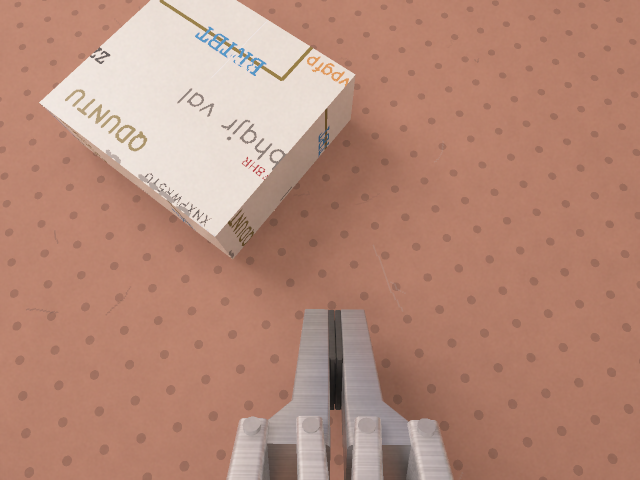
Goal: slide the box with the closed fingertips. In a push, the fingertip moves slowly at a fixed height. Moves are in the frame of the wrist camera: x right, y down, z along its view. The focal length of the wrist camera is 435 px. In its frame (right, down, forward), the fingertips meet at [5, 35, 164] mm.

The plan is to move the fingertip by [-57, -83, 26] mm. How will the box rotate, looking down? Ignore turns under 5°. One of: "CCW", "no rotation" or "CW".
CW

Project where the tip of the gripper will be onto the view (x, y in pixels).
[200, 130]
